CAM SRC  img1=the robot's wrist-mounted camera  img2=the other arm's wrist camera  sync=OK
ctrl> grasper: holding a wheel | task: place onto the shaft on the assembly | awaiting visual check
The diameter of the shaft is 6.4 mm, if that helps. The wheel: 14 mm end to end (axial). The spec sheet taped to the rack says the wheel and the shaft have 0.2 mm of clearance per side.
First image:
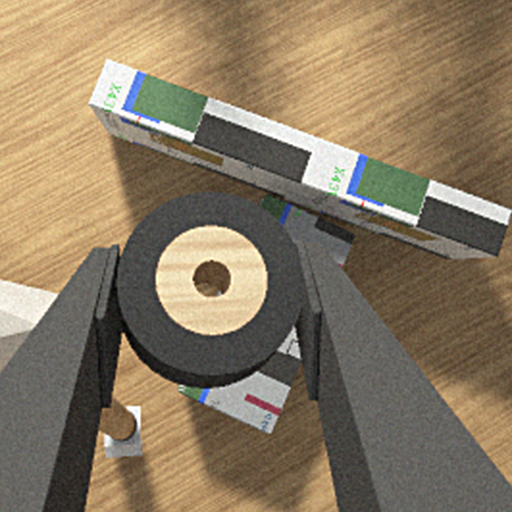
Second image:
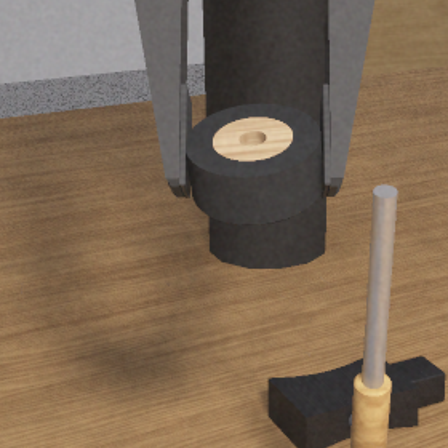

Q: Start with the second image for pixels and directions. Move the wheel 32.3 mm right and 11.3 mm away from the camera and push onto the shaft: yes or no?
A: No. Swing the wheel's tail end 4.8° right and 2.9° away from the camera, pivoting on its leading end. Then make that move, and slide it straight on.
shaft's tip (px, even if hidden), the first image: (33, 361)
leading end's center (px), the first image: (205, 300)
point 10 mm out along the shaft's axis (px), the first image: (22, 353)
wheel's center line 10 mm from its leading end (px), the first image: (209, 285)
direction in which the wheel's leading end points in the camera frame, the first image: [-0.14, 0.44, 0.89]
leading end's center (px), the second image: (258, 187)
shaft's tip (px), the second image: (385, 191)
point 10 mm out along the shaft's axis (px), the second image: (387, 158)
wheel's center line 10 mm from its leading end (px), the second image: (254, 153)
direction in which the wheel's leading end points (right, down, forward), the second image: [0.05, 0.83, 0.55]
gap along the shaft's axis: 7.2 mm
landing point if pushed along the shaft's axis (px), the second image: (258, 211)
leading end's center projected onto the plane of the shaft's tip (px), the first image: (205, 308)
